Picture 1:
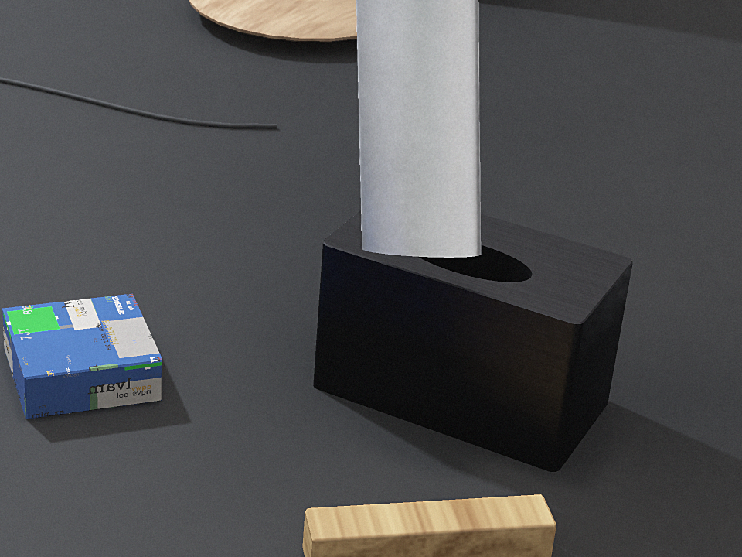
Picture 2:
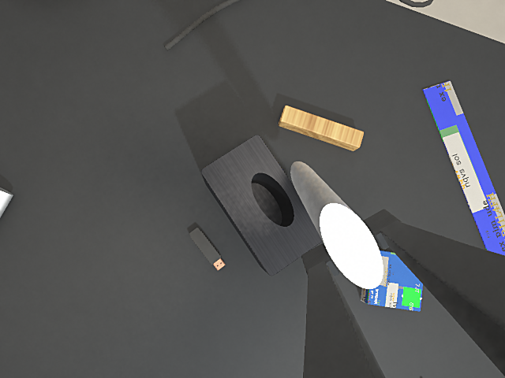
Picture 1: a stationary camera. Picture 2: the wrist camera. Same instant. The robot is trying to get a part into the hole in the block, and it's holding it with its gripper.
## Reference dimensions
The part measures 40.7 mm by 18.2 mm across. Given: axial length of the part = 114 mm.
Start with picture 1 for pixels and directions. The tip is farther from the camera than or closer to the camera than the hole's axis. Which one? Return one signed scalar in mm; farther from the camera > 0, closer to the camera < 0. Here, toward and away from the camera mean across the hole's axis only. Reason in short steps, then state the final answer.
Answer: Tip at [420, 251], hole at [467, 258]
Gap along the axis ≈ 11.5 mm
Pushed straight in, it lands at [417, 283]
Its miss has a component of 30.4 px closer to the camera
Scale that way ≈ 1.5 px/mm
Offset = 30.4 / 1.5 = 20.3 mm
Final answer: -20.3
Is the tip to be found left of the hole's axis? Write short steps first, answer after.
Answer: Tip at [420, 251], hole at [467, 258]
Gap along the axis ≈ 11.5 mm
Pushed straight in, it lands at [417, 283]
Its miss has a component of 47.6 px left
Scale that way ≈ 3.11 px/mm
Offset = 47.6 / 3.11 = 15.3 mm
Final answer: yes
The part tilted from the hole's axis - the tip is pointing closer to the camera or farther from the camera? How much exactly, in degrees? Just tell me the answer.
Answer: 19 degrees closer
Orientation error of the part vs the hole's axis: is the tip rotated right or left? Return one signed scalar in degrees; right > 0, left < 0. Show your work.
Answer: Tip at [420, 251]
50 mm back along its center line: [417, 90]
If it were straight, that would be at [435, 103]
The difference has a component of 20.3 px left
At about 3.31 px/mm, that's 20.3 / 3.31 = 6.1 mm
Its rear end leans asin(6.1 / 50) = 7° that way, so its tip points right
Final answer: +7
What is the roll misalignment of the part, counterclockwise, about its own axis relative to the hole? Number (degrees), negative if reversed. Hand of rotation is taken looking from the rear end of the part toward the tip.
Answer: -2
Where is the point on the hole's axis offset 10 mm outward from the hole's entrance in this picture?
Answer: [471, 231]
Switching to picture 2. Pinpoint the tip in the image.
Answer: [308, 186]
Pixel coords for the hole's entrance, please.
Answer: [272, 199]
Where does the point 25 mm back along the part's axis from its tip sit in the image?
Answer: [314, 195]
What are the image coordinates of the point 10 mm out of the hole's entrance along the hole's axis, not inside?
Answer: [274, 198]
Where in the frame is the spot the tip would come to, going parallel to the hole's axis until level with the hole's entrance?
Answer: [305, 188]
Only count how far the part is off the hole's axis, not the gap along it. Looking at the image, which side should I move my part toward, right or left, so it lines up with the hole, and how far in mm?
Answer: Left, 24.0 mm
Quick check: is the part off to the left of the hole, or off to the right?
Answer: It's off to the right.
